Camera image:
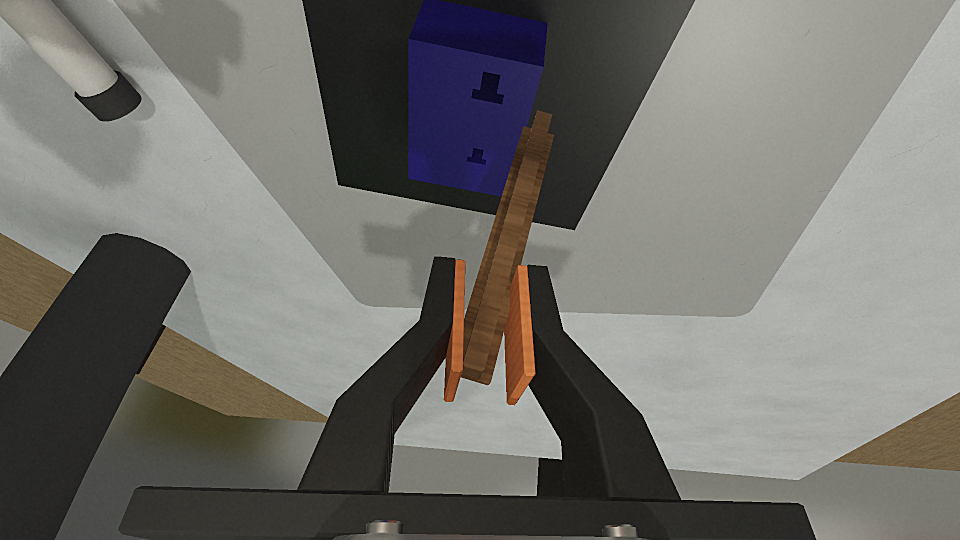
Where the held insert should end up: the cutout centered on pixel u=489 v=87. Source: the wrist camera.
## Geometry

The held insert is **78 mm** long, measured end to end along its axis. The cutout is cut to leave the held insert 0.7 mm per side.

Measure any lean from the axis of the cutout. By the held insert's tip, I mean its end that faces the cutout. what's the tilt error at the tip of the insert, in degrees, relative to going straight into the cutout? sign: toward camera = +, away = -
+3°
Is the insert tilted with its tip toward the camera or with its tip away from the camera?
It's tilted 3° with its tip toward the camera.
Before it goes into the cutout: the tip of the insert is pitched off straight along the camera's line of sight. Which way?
Toward the lens
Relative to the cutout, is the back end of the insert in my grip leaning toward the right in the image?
No
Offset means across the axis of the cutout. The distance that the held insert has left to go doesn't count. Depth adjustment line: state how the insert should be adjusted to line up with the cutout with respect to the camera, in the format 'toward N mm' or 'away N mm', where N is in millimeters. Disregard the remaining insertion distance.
away 7.2 mm
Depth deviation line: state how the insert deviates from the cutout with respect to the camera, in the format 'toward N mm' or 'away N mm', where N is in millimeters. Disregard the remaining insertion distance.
toward 7.2 mm
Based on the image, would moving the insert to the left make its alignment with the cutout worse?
No
